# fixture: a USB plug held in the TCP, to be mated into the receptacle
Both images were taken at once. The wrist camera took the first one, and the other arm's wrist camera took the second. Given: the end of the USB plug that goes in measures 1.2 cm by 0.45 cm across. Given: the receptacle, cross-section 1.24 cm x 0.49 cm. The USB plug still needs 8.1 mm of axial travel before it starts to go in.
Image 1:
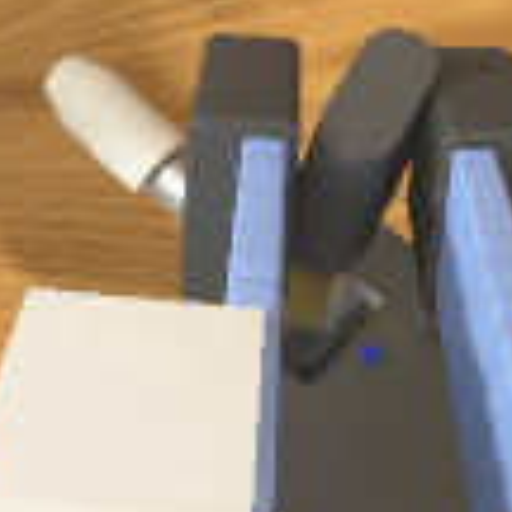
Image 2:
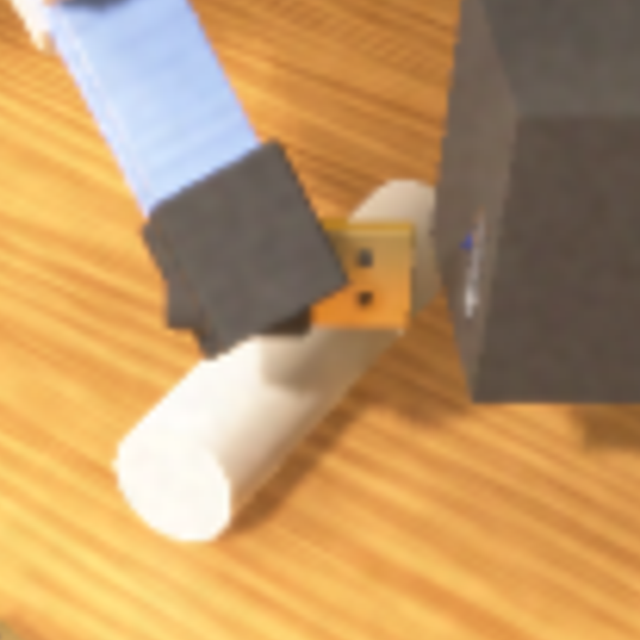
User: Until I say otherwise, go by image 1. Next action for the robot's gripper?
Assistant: Tilt the USB plug's back end 4.4° left, pivoting on its tip. Roll it 13.8° clockwise, as seen from its back end. Move the USB plug 2 mm right and 1 mm closer to the camera. Then push it straight in.
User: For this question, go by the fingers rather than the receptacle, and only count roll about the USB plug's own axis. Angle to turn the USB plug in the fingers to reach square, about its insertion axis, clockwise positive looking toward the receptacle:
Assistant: -23.4°
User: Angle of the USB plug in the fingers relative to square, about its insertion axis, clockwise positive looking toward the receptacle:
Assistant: +23.4°
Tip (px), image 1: (320, 275)
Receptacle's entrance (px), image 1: (328, 325)
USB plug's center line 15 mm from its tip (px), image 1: (348, 191)
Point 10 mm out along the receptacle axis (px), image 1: (338, 275)
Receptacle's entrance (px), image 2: (475, 266)
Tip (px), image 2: (411, 274)
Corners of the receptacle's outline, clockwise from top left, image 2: (479, 209), (485, 231), (471, 321), (465, 299)
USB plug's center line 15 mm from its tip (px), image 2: (286, 272)
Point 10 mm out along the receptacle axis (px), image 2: (393, 266)
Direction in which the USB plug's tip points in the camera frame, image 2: [1.00, 0.02, -0.03]
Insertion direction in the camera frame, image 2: [1.00, -0.01, 0.04]
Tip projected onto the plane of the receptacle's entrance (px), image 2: (477, 273)
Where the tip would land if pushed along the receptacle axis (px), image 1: (313, 316)
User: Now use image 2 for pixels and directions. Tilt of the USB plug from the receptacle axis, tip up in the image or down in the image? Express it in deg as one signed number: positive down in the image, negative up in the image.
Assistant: 0.8
